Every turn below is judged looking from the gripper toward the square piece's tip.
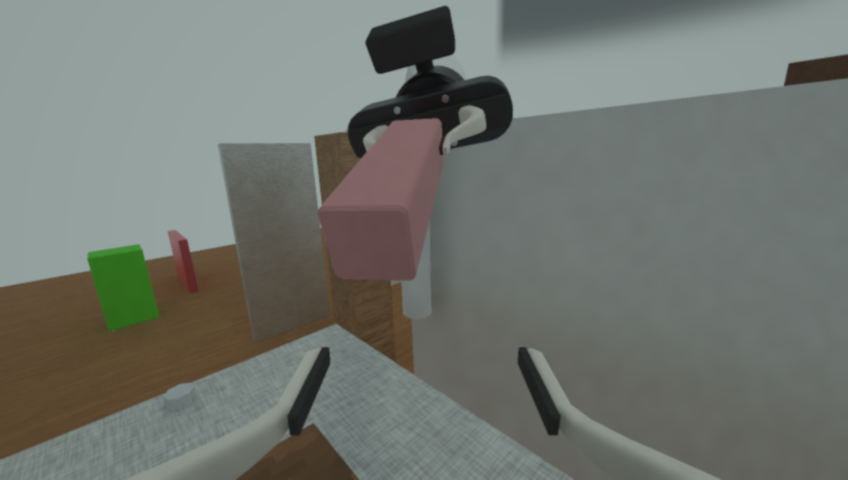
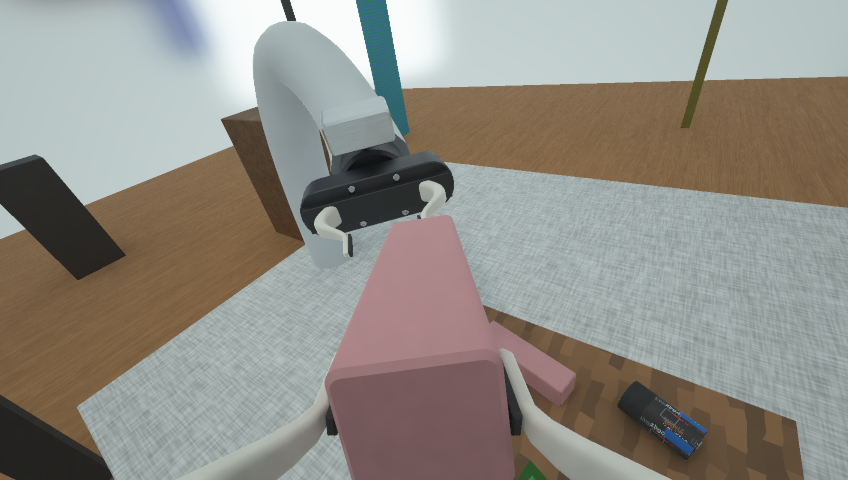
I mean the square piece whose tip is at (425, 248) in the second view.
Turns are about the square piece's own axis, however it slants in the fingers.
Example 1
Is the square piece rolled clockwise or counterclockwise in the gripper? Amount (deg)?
counterclockwise, 9 degrees
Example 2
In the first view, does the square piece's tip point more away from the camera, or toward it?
toward
